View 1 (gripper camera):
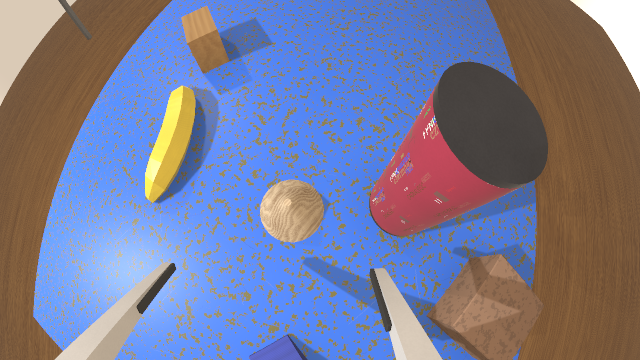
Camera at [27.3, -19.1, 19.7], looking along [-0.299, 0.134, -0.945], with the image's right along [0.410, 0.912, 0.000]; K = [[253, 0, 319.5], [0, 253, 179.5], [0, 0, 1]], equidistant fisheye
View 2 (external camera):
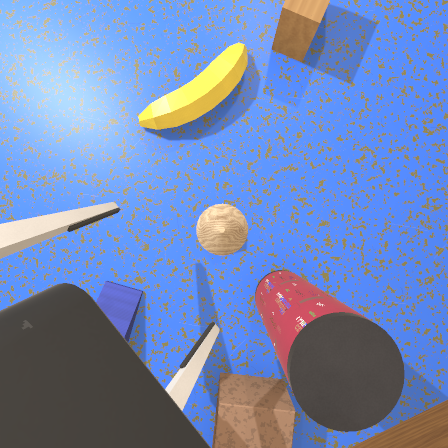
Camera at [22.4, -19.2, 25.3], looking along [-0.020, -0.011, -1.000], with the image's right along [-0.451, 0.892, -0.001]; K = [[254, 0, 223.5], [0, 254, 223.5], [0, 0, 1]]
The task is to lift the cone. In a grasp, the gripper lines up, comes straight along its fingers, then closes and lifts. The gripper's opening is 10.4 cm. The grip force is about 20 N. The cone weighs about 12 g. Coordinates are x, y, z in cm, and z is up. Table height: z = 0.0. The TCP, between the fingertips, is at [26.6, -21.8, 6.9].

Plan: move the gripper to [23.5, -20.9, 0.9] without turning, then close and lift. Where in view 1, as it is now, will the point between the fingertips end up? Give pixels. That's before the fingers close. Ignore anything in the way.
[276, 228]

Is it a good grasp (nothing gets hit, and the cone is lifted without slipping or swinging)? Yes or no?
No

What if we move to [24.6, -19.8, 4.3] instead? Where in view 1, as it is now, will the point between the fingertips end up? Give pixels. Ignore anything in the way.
[291, 228]

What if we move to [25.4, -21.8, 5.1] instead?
[264, 252]

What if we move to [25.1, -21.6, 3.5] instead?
[270, 248]

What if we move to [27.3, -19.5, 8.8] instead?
[310, 268]

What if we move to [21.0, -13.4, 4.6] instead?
[358, 140]

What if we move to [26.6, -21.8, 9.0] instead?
[254, 274]

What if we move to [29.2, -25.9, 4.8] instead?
[227, 332]

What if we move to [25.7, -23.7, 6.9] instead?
[224, 269]
